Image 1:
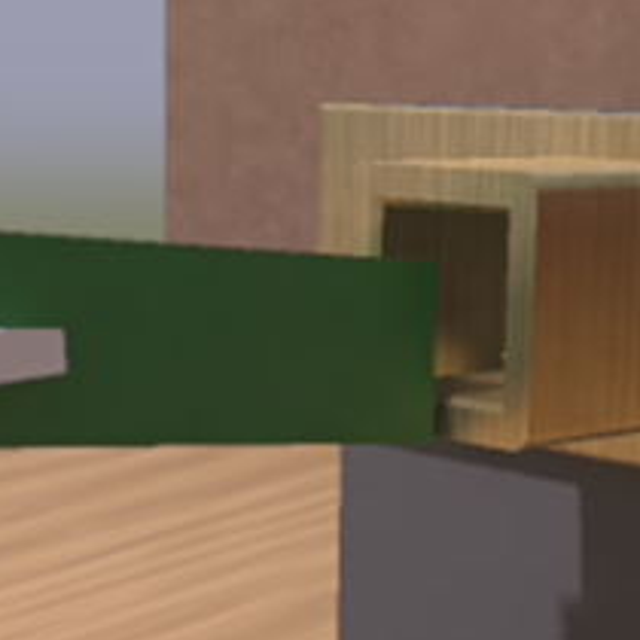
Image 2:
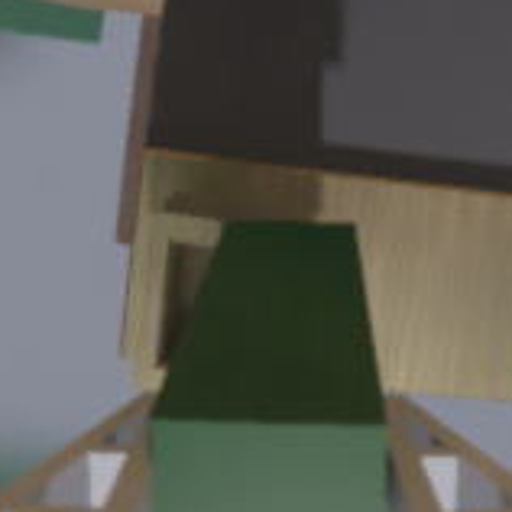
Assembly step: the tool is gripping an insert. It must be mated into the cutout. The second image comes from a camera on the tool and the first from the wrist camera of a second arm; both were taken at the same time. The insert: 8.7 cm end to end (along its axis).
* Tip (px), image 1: [371, 353]
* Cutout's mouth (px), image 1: [435, 302]
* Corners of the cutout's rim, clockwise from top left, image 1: [376, 204], [504, 215], [497, 405], [372, 383]
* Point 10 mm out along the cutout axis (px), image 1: [377, 307]
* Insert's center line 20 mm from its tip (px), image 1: [255, 350]
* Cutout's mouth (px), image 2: [229, 313]
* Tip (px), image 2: [289, 282]
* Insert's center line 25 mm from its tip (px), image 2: [285, 327]
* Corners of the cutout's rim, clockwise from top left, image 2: [173, 242], [300, 259], [284, 381], [159, 364]
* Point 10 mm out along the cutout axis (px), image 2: [226, 325]
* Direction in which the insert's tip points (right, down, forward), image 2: [0.03, -0.09, 1.00]
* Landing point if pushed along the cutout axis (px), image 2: [289, 280]
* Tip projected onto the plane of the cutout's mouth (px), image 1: [380, 352]
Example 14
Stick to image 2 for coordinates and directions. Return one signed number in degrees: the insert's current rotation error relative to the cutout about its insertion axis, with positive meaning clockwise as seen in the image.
-7
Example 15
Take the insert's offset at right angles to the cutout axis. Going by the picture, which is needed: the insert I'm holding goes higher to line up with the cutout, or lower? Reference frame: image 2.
lower
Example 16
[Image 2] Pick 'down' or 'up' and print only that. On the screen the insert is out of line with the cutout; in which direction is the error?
up
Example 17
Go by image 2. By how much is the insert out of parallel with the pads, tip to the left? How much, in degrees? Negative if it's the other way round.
-2
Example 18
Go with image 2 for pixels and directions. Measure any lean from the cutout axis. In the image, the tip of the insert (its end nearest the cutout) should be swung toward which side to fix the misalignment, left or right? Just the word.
left
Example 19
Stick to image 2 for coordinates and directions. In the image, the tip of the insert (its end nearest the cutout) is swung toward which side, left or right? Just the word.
right
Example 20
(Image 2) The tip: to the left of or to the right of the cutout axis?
Right
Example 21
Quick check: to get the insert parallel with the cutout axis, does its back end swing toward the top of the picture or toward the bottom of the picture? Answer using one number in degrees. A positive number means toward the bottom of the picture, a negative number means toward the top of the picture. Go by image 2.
-5
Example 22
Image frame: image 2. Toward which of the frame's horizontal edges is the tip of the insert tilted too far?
Toward the top edge
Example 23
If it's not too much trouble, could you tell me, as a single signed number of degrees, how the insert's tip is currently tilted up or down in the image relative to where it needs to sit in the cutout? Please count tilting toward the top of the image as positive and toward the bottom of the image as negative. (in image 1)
-5°
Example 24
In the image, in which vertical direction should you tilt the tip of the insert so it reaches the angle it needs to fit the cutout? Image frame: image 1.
Up
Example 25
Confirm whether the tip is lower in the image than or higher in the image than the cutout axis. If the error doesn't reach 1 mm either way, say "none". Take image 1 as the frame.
Lower
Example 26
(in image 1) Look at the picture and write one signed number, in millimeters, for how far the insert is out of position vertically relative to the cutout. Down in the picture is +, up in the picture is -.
+5.8 mm
